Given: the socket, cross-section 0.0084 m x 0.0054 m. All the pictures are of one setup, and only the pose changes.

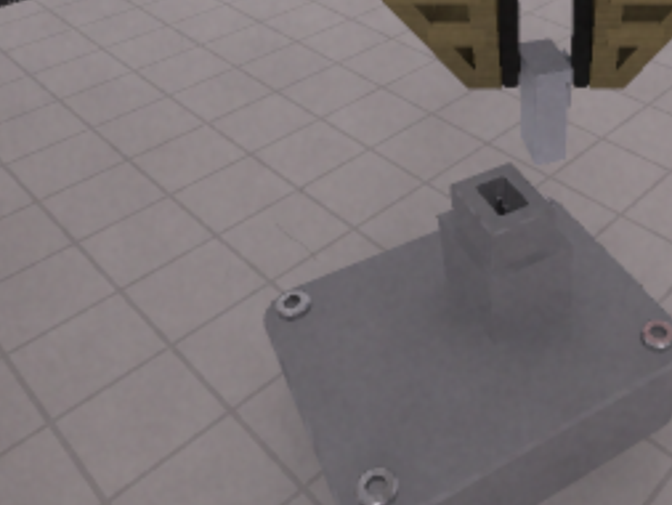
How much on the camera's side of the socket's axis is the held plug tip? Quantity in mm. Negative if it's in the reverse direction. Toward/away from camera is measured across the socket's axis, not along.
-4
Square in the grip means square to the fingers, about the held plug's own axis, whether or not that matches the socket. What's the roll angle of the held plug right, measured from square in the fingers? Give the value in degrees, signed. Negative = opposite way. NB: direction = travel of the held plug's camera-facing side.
18
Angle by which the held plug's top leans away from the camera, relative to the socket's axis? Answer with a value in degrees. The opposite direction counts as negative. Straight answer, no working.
0
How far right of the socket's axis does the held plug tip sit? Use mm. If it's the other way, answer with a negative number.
7
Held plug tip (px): x=543, y=148

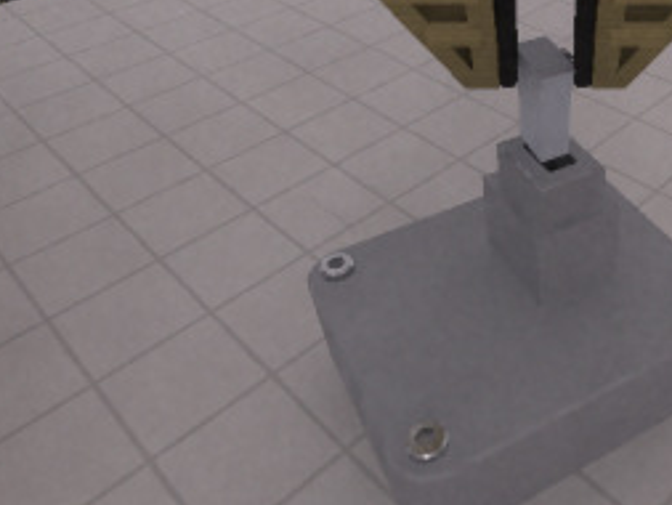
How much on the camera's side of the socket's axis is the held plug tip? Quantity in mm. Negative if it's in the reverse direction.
-2
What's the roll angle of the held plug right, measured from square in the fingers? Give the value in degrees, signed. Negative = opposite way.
27
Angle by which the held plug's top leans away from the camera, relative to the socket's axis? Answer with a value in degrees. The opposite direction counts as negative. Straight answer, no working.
-6
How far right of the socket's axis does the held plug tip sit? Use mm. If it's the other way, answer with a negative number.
-1
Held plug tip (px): x=543, y=143
